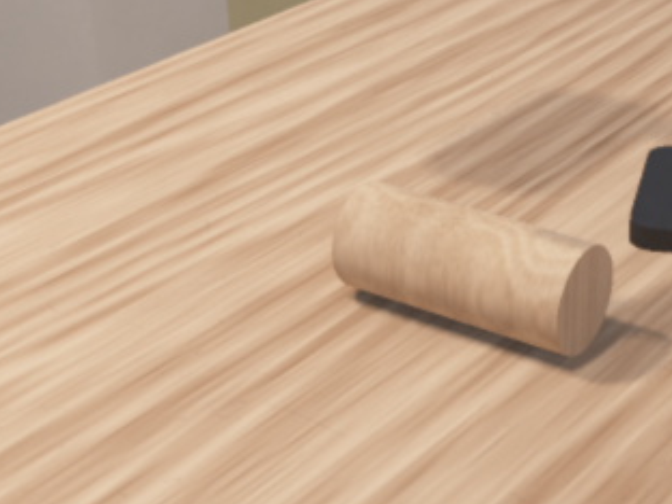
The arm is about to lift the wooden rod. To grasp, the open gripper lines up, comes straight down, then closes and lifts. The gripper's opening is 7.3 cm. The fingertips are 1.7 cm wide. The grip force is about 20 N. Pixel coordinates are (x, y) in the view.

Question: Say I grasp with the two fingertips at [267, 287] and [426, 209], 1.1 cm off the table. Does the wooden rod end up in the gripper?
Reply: No
